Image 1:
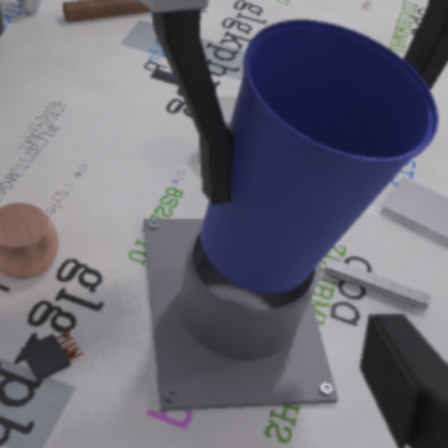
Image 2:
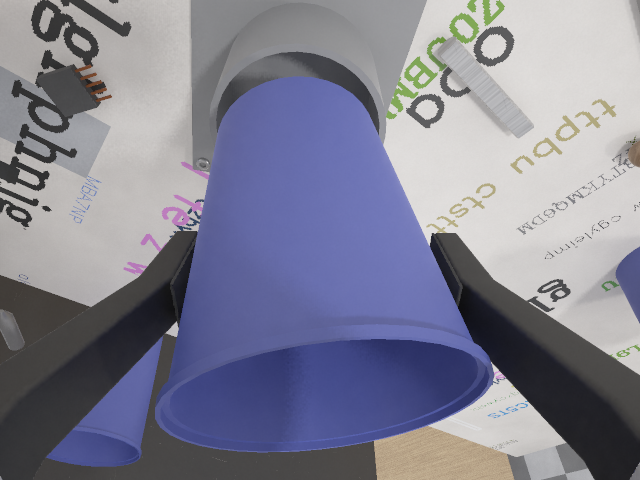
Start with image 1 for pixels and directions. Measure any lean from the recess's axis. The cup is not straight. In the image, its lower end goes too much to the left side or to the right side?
left
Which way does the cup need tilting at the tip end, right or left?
Right
